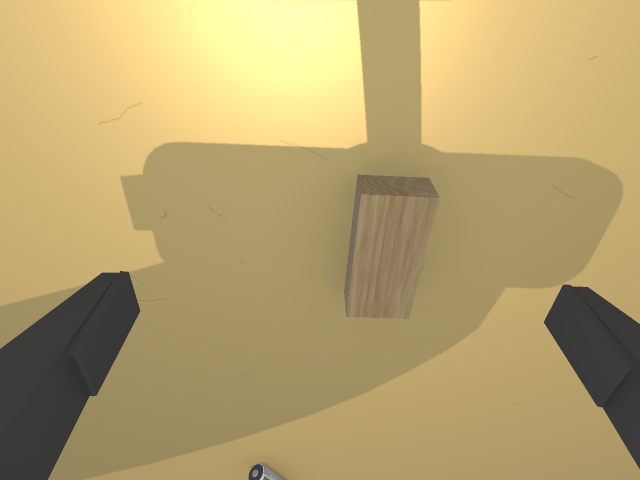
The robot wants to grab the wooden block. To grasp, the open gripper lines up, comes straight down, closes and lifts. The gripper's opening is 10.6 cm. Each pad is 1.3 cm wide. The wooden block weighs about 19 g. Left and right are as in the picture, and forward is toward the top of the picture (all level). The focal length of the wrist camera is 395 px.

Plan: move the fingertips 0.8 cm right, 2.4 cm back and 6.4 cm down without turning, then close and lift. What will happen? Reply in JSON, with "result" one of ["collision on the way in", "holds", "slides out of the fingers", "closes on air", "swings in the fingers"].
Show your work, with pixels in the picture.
Open fingertips: (228, 231) and (479, 240)
Their height above the table: 0.8 cm
Way in: clear.
The fingers overlap it by 0.9 cm from their tips.
Width at the pads: 2.9 cm
Once gripped, the pads press on it head-on.
Weight: about 19 g
Center of mass: (385, 251), 0.7 cm horizontally from the middle of where it's gripped
The pads can hold that.
Answer: {"result": "holds"}
